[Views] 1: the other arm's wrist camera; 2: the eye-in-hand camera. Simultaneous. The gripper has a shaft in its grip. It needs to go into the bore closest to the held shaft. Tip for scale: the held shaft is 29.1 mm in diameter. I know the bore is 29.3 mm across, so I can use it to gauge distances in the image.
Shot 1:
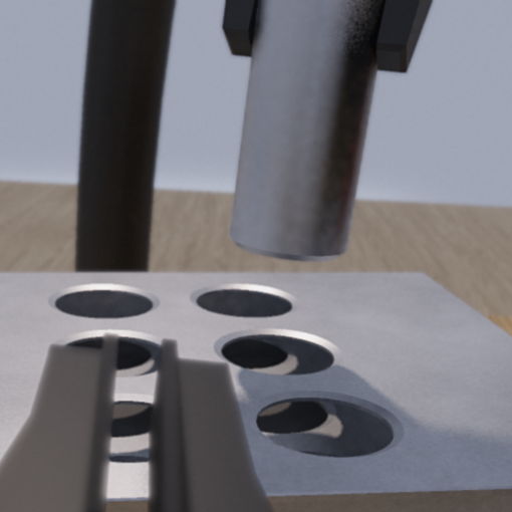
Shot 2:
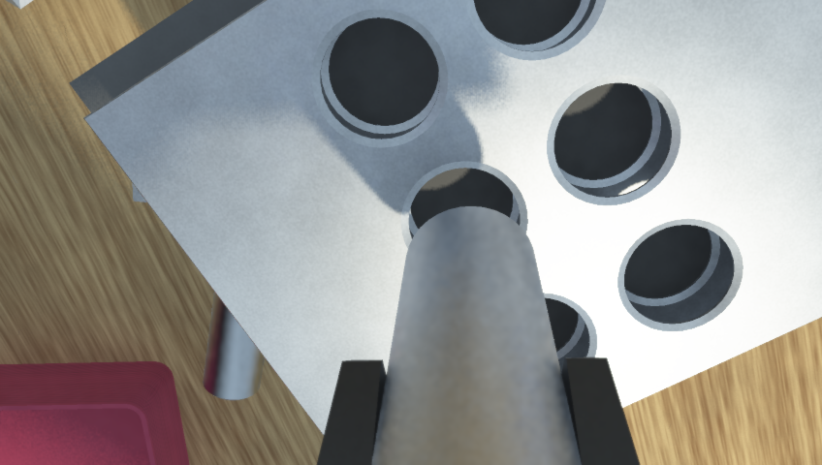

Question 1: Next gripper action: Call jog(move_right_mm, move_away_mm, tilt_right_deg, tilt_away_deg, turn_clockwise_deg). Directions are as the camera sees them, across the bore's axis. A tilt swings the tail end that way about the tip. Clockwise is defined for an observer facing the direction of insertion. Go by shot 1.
jog(0.0, 0.1, -3, -2, 0)
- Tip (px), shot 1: (286, 248)
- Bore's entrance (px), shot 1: (277, 350)
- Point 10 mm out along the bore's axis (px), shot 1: (280, 313)
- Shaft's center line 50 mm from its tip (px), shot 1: (318, 34)
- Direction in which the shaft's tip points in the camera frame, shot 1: [-0.10, 0.94, 0.34]
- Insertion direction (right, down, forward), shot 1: [-0.03, 0.93, 0.37]
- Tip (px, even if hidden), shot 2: (470, 263)
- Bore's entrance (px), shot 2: (464, 222)
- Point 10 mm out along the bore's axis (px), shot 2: (466, 236)
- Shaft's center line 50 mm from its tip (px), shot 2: (473, 401)
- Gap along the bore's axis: 27 mm
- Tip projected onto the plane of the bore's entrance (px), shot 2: (464, 222)
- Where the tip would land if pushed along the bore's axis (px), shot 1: (277, 350)

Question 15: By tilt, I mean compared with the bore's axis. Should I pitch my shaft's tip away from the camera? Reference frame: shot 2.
Yes.

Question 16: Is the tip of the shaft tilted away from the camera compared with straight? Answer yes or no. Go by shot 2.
no
